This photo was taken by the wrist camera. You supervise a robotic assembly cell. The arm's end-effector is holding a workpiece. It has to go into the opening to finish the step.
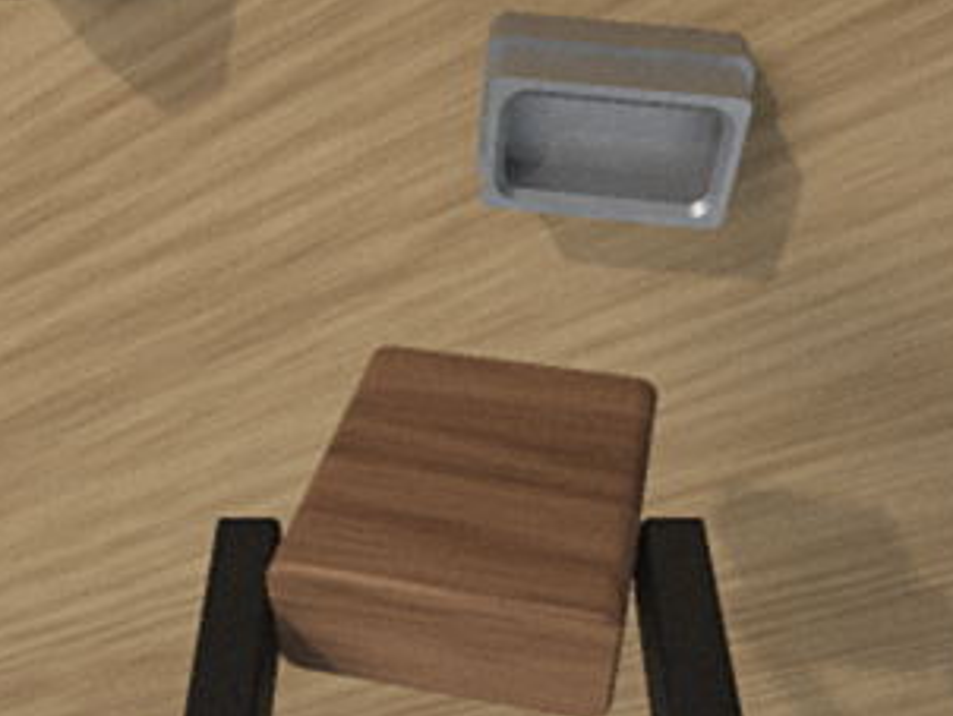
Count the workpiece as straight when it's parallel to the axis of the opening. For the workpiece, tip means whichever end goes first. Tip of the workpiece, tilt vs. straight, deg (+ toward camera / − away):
-3°

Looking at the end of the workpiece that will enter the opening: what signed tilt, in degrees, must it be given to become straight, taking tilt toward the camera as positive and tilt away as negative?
3°

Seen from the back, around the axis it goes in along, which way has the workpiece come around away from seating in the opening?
Counterclockwise

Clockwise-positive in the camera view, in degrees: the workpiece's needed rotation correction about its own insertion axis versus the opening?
3°

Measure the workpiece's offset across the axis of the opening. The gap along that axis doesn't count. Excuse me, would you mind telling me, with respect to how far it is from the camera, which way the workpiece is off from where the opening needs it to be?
Too near the camera

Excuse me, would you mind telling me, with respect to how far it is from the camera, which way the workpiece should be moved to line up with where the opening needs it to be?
Farther from the camera

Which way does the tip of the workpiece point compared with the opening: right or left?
Right

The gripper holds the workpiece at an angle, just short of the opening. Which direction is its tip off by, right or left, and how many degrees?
Right, 7 degrees

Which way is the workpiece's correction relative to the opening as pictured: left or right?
Right
